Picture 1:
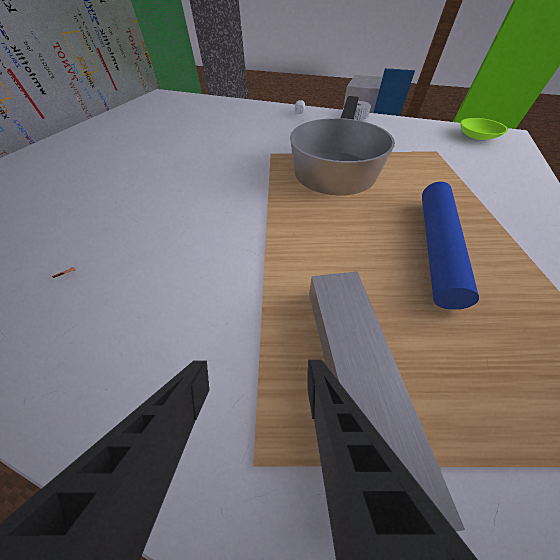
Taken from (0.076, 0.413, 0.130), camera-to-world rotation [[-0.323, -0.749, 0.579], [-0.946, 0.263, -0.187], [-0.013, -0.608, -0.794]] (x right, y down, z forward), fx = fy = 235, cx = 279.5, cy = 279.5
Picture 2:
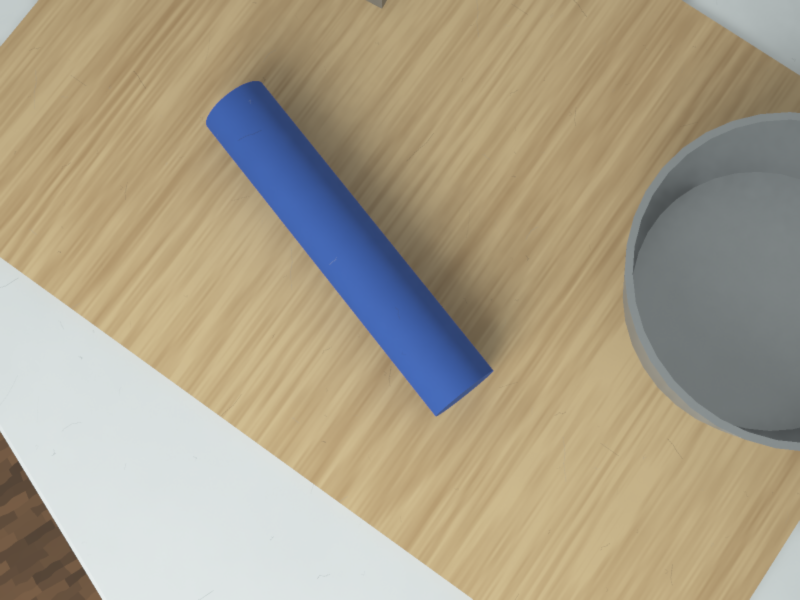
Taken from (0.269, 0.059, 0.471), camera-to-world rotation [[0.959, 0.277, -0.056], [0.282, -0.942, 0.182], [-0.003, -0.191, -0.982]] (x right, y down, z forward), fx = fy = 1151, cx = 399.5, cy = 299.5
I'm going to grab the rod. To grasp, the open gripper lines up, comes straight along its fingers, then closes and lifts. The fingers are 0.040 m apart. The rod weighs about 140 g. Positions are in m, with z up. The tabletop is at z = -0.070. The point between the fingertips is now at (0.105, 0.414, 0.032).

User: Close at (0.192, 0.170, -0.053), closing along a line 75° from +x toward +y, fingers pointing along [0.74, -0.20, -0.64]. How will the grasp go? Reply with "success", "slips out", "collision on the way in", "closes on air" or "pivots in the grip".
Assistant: collision on the way in
